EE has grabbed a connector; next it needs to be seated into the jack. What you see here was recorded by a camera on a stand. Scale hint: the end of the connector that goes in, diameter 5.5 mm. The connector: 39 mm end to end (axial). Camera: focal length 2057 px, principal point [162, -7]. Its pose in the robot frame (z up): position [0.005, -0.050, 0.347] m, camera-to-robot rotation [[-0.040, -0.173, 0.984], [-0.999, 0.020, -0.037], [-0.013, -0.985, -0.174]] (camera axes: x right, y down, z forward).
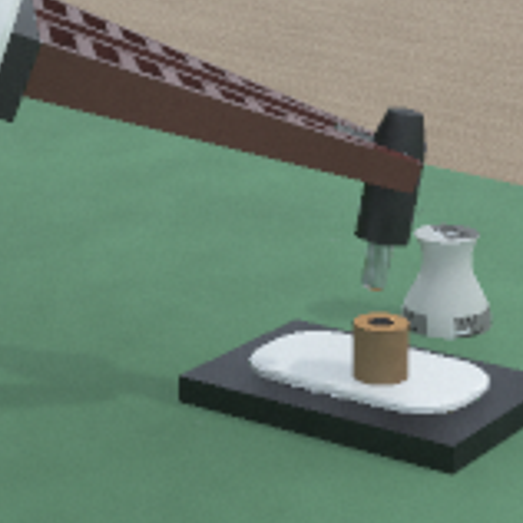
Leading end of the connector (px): [372, 288]
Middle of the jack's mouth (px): [380, 322]
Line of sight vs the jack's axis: 71 deg
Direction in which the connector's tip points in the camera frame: [-0.16, 0.98, 0.15]
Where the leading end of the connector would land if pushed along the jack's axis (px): [372, 320]
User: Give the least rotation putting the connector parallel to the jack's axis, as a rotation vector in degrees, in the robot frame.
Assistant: [-10, -1, 0]
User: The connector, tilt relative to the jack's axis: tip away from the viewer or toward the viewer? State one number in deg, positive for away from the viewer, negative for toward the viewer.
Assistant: -3
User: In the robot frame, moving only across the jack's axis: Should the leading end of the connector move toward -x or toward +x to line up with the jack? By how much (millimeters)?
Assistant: 1 mm -x
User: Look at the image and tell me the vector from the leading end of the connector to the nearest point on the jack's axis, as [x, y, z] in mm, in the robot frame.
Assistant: [-1.1, -1.6, 0.0]
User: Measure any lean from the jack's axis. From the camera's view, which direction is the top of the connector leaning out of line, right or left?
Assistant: Right
